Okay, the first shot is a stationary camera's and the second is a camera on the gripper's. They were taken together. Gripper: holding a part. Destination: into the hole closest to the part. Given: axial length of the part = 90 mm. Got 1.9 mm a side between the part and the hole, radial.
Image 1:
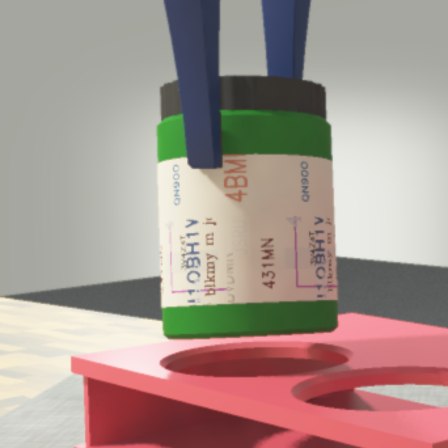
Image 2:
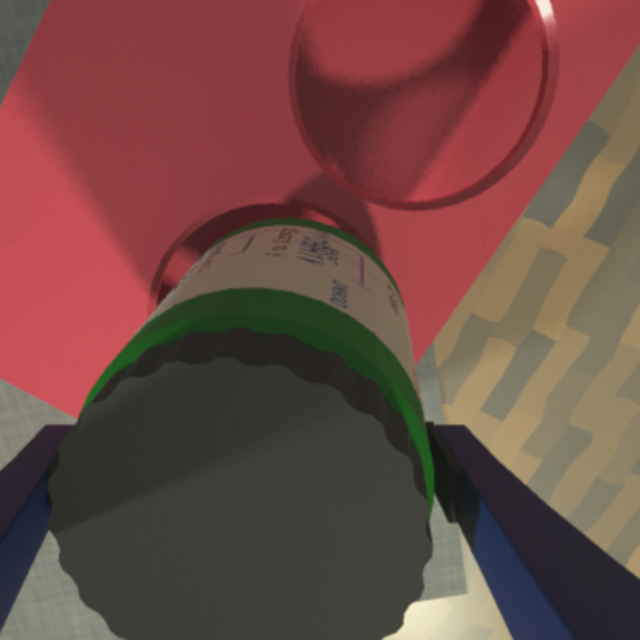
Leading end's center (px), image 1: x=252, y=335
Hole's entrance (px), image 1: x=258, y=357
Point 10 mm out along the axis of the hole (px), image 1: x=258, y=331
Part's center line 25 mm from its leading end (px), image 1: x=250, y=267
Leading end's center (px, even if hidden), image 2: x=290, y=329
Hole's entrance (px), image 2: x=269, y=320
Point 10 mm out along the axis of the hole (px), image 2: x=270, y=330
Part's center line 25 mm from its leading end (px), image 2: x=280, y=366
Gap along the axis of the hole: 9.1 mm
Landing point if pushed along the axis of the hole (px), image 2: x=288, y=320
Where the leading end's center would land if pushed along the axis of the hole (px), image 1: x=252, y=360
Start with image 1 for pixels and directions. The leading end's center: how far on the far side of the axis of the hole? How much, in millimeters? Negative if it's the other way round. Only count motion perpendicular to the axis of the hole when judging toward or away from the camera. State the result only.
-4.9
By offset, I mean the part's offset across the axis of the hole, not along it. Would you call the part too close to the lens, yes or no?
Yes
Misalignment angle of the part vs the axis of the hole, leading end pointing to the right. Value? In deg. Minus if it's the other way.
0.6
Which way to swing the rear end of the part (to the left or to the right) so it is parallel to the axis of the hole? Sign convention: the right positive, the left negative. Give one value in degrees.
0.6
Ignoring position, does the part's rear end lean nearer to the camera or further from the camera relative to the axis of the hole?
Further
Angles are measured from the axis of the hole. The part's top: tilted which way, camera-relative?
Away from the camera.
